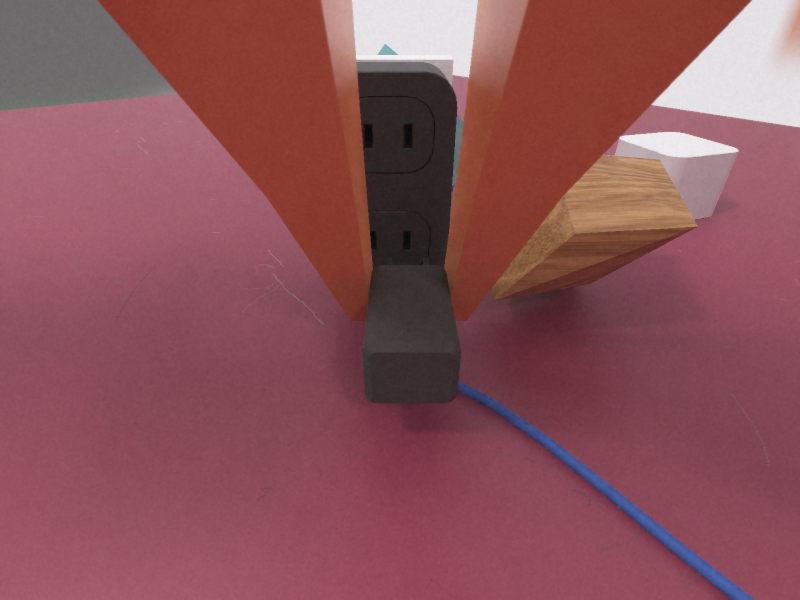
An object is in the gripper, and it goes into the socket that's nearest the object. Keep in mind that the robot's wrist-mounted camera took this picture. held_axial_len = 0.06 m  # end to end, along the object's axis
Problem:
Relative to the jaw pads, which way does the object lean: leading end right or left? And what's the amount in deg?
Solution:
0°
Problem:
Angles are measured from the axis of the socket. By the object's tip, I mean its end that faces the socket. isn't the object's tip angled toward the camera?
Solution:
no
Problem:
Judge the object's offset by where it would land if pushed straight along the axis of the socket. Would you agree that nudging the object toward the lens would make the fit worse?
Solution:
No
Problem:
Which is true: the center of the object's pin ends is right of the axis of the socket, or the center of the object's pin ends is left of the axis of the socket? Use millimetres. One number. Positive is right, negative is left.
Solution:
6.6
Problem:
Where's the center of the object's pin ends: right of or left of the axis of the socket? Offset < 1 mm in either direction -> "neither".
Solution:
Right
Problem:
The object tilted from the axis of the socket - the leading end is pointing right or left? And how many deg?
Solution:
0°
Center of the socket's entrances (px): x=389, y=241
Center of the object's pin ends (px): x=407, y=265
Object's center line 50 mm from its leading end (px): x=410, y=352
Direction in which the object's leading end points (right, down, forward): [0.00, -0.52, 0.85]
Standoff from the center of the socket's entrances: 8.4 mm
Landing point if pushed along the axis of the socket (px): x=407, y=254
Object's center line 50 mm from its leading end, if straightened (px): x=410, y=358
